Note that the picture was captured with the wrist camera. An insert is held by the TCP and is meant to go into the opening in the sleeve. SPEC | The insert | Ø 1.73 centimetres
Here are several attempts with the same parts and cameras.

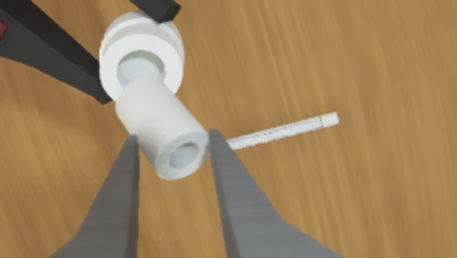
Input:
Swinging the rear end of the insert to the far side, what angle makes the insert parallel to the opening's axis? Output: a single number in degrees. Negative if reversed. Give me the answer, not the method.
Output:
-8
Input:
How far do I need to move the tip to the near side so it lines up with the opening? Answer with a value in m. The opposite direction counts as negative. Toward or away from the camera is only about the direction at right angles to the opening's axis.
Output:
-0.0046
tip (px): (141, 100)
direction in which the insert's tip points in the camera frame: [-0.45, -0.60, 0.67]

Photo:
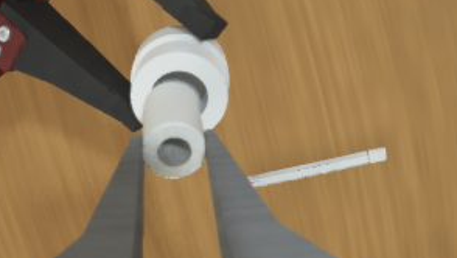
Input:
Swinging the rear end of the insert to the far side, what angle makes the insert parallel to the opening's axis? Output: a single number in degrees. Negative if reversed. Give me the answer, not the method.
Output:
0
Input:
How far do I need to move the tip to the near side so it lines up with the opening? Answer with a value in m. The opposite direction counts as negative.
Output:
0.0033
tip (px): (171, 107)
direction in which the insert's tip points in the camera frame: [-0.02, -0.49, 0.87]

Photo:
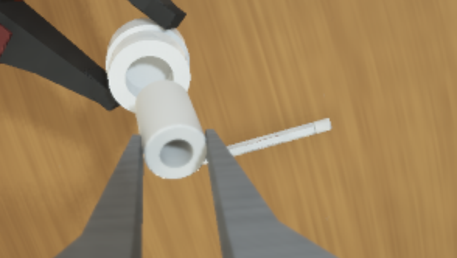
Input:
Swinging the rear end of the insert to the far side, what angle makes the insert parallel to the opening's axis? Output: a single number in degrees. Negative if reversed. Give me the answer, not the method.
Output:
-2
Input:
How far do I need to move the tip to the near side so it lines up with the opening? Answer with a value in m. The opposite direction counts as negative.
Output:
-0.0036
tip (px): (162, 105)
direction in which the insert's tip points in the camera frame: [-0.14, -0.53, 0.84]

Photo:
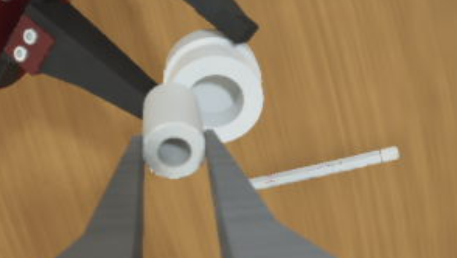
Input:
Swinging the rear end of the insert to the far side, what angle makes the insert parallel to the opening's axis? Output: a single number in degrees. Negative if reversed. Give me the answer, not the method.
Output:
0
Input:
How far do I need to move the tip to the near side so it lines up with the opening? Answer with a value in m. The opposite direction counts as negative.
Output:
0.0011
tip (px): (171, 107)
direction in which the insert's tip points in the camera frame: [-0.02, -0.49, 0.87]
